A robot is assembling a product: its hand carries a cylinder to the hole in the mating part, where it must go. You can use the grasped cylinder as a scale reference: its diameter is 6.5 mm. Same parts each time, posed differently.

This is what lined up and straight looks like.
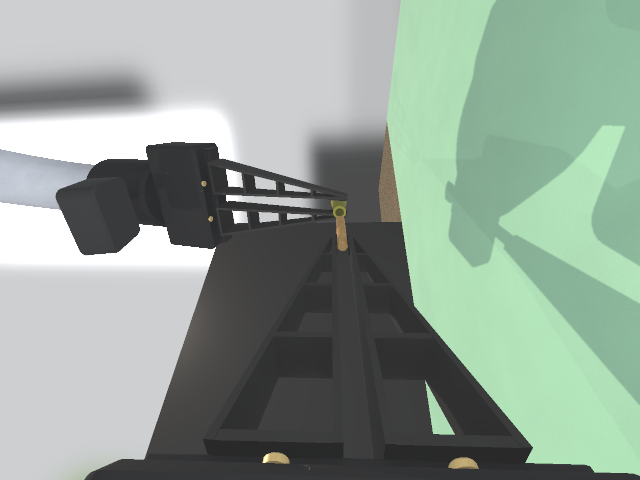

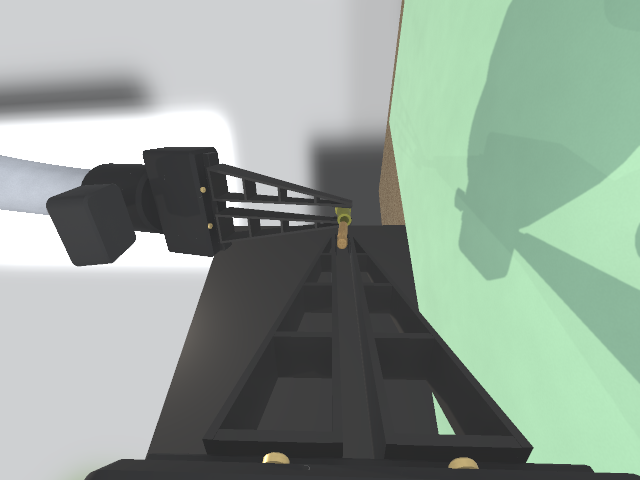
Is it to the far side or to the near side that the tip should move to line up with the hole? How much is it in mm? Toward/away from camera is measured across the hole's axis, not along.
Near side, 1.8 mm
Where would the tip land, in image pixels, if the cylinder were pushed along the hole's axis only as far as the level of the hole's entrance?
[343, 222]
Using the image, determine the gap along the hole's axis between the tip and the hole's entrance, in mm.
5.0 mm

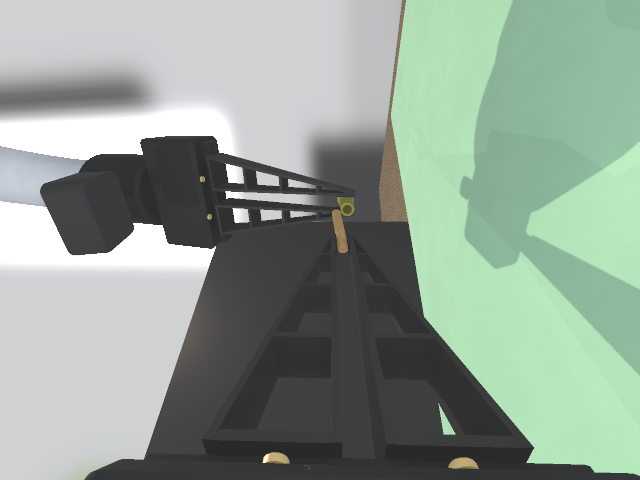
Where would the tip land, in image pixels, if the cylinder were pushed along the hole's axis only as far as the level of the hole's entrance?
[336, 211]
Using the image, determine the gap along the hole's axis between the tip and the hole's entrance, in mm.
4.0 mm

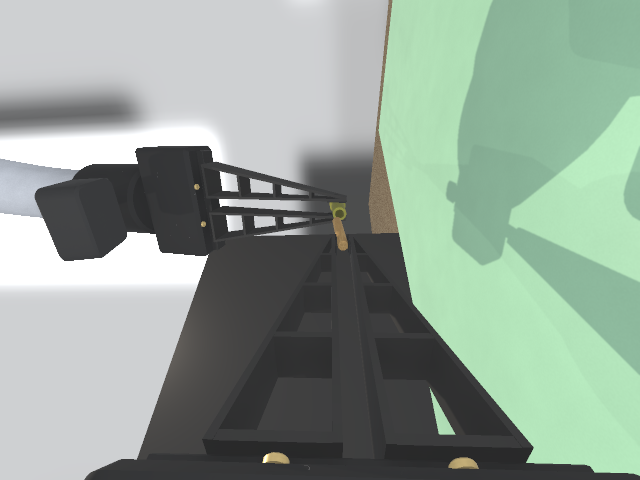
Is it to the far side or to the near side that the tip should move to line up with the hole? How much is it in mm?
Near side, 2.3 mm
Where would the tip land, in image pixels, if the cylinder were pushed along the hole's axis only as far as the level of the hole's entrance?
[336, 217]
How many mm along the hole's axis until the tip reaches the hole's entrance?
Hard to tell from this far: about 3 to 25 mm. A closer look would help.

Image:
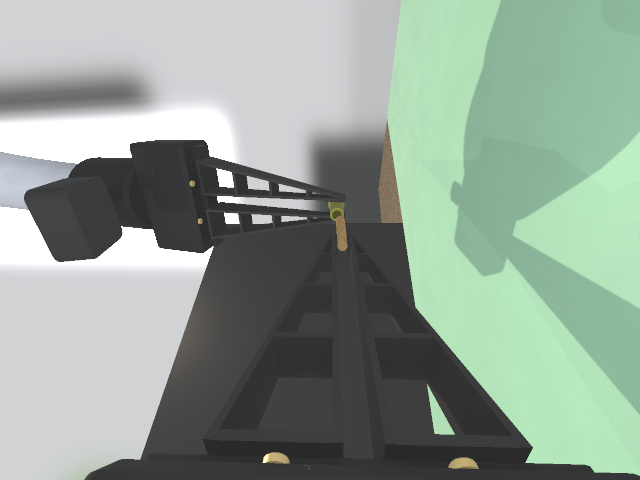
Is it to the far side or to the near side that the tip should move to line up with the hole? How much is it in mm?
Near side, 3.8 mm
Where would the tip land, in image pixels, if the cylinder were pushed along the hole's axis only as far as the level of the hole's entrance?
[340, 219]
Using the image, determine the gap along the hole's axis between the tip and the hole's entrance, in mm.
0.1 mm

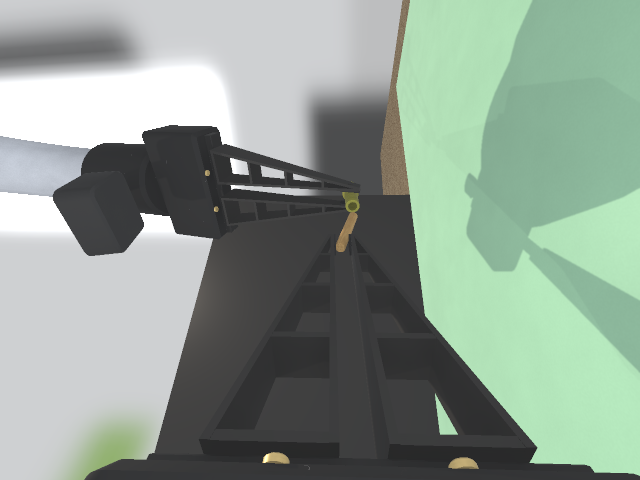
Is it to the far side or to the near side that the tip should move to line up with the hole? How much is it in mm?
Near side, 3.0 mm
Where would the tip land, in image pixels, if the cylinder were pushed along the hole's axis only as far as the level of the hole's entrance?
[352, 210]
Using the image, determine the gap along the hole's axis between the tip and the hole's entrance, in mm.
9.5 mm
